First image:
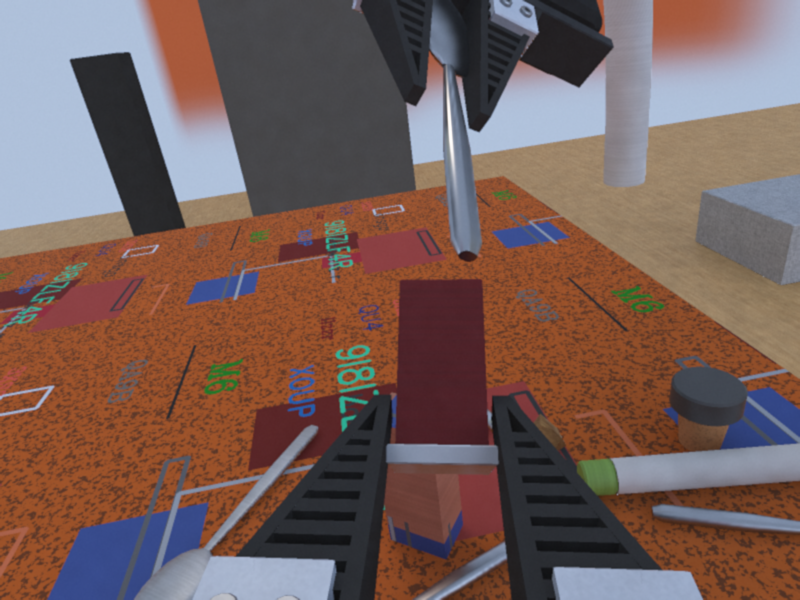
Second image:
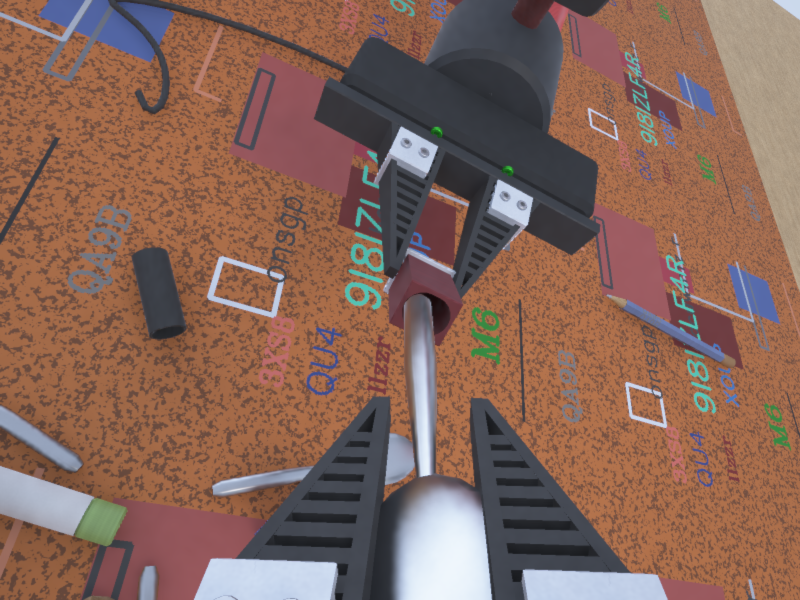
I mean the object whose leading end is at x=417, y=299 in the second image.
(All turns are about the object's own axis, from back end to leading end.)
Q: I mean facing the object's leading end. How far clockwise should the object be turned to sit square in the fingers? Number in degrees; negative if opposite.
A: -15
